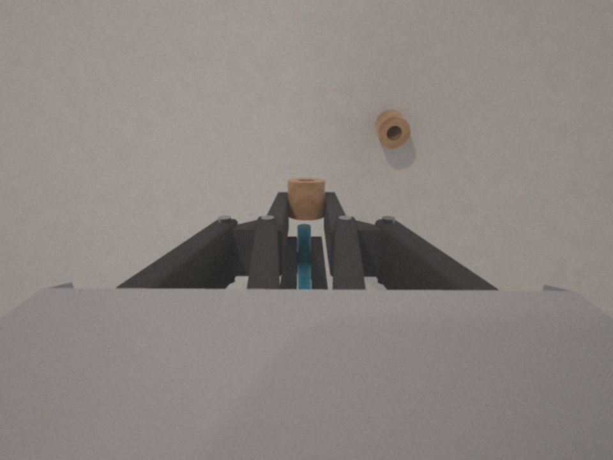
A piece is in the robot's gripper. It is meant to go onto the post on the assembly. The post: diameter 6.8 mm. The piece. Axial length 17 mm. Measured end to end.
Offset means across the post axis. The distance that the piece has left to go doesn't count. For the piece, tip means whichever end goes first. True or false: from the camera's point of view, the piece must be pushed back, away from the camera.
True

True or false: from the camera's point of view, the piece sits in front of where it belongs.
True

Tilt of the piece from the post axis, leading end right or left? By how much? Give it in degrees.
0°

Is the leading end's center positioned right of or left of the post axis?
Right

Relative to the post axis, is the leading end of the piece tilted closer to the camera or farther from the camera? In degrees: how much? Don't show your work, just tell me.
7° closer

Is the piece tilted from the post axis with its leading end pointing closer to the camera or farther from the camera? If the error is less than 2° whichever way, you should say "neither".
Closer
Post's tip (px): (304, 226)
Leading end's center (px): (306, 216)
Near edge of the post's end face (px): (304, 228)
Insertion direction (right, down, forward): [0.01, 0.93, 0.38]
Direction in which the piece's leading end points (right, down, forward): [0.00, 0.97, 0.26]
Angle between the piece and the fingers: 95°
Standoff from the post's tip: 7 mm
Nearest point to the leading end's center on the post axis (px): (304, 213)
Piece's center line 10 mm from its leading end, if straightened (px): (306, 195)
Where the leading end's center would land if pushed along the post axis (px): (306, 229)
